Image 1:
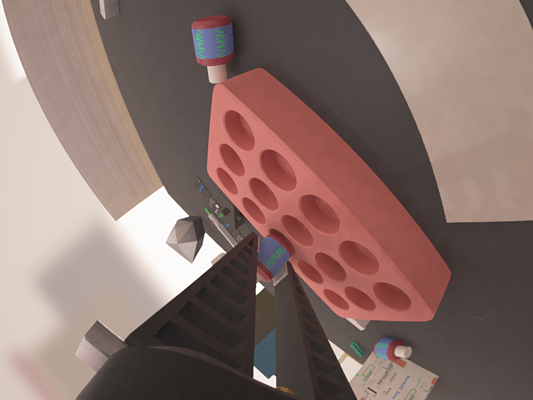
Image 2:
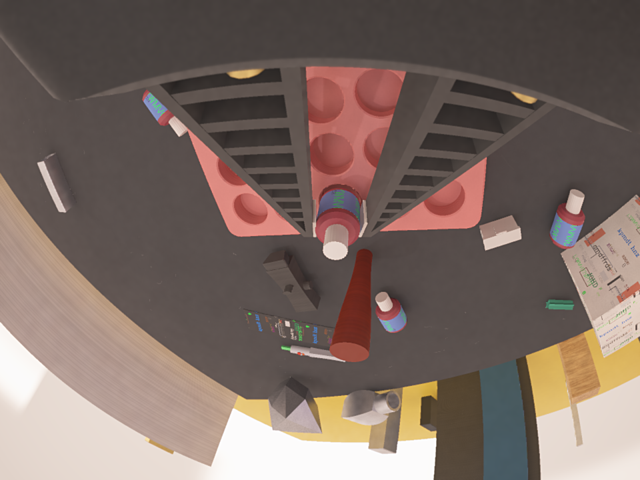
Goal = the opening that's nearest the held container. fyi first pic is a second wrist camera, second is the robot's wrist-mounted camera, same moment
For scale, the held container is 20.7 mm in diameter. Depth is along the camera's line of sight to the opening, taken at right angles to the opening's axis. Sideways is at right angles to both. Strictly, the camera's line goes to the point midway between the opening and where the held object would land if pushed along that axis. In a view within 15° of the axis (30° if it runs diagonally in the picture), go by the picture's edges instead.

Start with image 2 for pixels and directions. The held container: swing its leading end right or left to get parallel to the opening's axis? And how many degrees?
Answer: Right, 6°
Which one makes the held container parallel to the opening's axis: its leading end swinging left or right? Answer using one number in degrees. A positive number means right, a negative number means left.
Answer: 6
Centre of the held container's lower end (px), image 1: [280, 243]
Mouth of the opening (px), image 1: [281, 242]
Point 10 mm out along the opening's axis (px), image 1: [270, 252]
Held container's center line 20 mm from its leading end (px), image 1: [260, 266]
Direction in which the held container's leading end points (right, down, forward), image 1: [0.64, -0.65, 0.41]
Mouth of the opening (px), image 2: [340, 203]
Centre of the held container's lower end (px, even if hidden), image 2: [340, 203]
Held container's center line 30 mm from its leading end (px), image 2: [336, 239]
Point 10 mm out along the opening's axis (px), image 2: [337, 213]
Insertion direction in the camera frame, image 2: [0.21, -0.62, 0.76]
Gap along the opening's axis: 1 mm
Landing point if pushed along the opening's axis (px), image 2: [340, 202]
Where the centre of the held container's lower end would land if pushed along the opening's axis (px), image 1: [281, 242]
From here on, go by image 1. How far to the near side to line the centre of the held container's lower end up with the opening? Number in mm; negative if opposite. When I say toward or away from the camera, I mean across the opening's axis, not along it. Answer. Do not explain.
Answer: -1
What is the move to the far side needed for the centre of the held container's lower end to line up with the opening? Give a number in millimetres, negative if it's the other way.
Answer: 1
